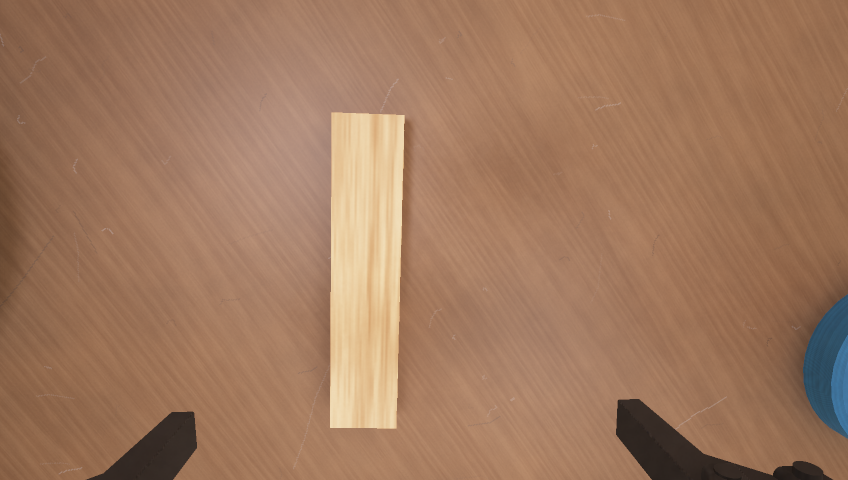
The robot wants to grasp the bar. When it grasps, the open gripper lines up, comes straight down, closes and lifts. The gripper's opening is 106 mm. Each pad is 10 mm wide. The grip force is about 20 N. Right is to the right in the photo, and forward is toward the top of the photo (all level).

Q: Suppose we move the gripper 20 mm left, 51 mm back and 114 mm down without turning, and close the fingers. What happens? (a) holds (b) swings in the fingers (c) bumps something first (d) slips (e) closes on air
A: a
